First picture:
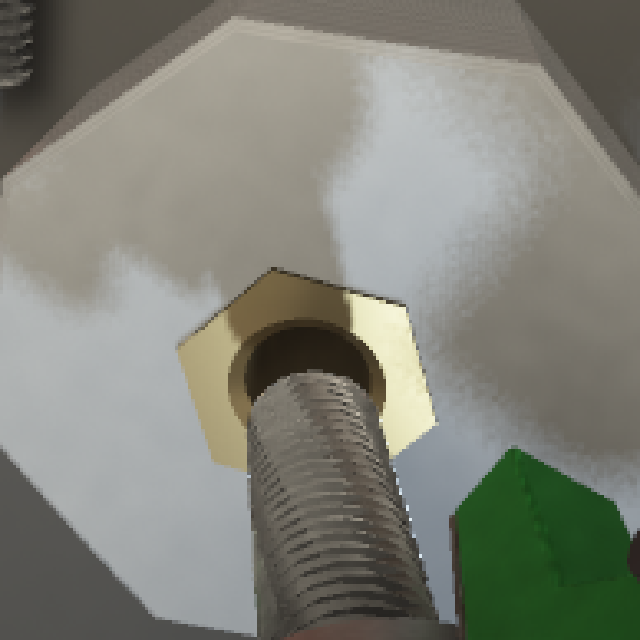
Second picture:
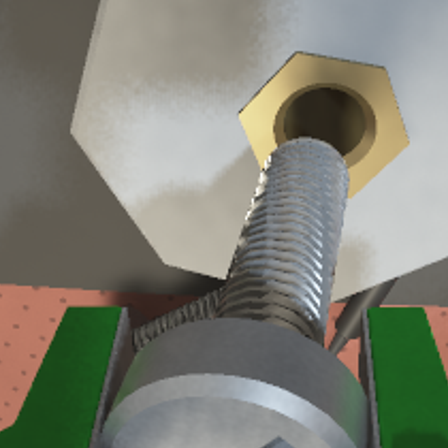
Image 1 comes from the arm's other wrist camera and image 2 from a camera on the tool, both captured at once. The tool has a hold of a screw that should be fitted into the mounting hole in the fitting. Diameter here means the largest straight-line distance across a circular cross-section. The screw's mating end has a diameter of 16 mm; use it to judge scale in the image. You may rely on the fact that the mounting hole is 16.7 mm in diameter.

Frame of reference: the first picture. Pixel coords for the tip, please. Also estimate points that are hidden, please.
[312, 428]
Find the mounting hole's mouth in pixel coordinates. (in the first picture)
[306, 388]
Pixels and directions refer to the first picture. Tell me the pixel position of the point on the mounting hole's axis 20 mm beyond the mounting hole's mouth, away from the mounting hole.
[292, 463]
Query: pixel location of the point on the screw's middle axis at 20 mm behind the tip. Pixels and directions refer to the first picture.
[326, 506]
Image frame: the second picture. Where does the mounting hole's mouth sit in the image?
[325, 129]
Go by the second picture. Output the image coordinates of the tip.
[307, 174]
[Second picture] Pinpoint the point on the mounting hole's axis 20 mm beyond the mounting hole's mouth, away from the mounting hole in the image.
[329, 182]
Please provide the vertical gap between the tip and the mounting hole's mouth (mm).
17.0 mm
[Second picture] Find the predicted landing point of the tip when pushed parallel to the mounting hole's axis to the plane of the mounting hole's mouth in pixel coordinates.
[305, 130]
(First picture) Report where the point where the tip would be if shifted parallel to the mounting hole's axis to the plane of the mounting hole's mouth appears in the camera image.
[322, 366]
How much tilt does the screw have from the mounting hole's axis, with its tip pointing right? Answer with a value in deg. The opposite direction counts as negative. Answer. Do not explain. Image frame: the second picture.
7
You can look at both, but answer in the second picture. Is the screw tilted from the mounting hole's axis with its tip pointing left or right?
right
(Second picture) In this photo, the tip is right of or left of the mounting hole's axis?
left
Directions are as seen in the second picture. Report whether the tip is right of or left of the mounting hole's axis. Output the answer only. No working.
left
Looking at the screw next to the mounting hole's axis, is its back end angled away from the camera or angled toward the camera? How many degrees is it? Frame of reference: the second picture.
toward, 5 degrees
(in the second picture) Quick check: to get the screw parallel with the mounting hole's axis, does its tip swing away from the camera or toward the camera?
toward
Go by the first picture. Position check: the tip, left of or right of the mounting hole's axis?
right
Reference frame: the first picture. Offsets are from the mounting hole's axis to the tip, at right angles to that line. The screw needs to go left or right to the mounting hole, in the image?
Left
